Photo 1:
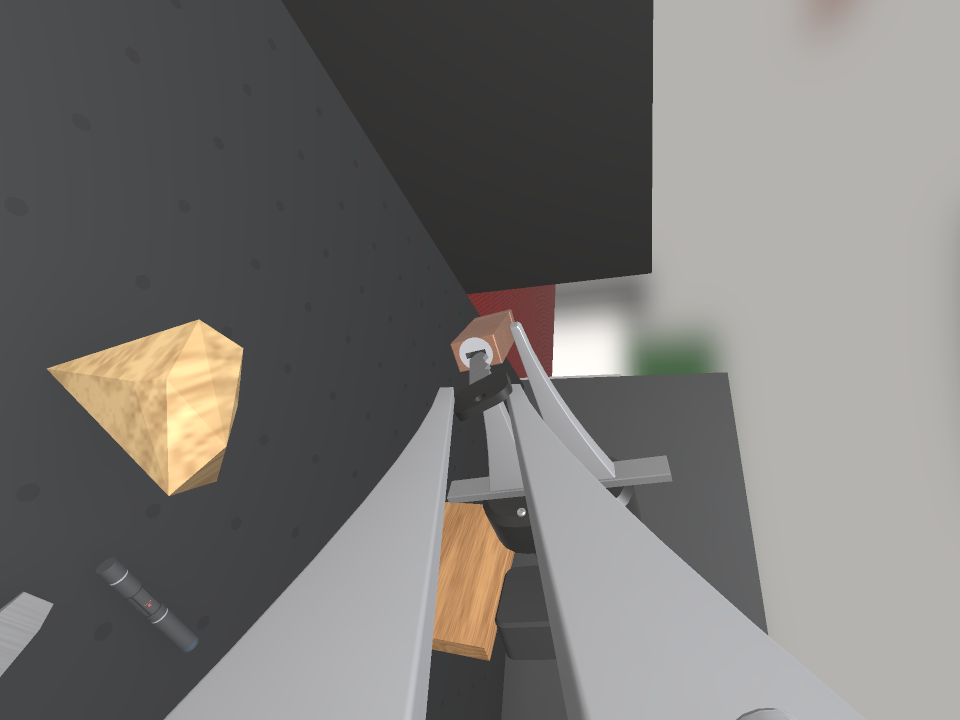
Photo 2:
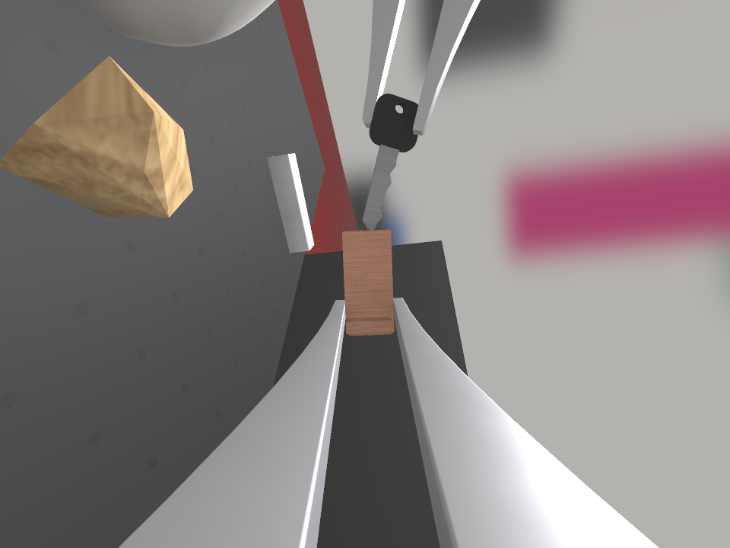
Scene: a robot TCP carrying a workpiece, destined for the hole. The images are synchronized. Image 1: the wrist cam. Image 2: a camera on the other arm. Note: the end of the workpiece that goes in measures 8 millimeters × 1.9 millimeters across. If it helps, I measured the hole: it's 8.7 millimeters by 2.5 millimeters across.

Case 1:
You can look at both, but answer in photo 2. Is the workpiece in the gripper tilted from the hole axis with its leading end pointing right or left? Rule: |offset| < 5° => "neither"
left

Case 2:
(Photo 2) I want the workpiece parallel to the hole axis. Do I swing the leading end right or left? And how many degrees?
16° right

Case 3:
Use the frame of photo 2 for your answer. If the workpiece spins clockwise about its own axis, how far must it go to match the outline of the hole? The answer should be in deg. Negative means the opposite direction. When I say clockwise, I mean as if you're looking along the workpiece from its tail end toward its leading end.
11

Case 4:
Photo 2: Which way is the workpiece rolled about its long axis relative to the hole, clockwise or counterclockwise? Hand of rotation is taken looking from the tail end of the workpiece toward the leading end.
counterclockwise

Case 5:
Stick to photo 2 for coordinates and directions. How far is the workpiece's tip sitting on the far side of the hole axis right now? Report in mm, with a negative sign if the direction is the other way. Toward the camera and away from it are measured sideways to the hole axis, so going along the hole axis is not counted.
0

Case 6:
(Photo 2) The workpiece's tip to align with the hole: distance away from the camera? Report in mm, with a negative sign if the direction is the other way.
0

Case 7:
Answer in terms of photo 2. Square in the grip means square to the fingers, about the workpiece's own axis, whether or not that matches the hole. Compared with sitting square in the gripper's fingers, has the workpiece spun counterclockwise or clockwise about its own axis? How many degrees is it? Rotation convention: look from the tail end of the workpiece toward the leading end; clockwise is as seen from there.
26° counterclockwise

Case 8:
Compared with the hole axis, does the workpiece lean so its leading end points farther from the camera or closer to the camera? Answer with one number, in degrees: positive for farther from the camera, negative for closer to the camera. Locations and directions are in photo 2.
1
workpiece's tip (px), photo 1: [479, 354]
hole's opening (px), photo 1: [475, 354]
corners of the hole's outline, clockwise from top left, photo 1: [465, 353], [485, 348], [486, 354], [467, 358]
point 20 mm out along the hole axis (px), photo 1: [462, 373]
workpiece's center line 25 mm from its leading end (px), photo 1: [480, 375]
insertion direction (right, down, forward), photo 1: [0.24, -0.36, 0.90]
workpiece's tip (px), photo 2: [370, 229]
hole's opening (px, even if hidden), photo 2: [366, 231]
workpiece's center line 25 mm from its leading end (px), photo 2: [385, 167]
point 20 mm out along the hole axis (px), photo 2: [364, 180]
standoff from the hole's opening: 1 mm
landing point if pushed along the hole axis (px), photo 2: [370, 231]
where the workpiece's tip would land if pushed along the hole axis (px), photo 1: [479, 354]
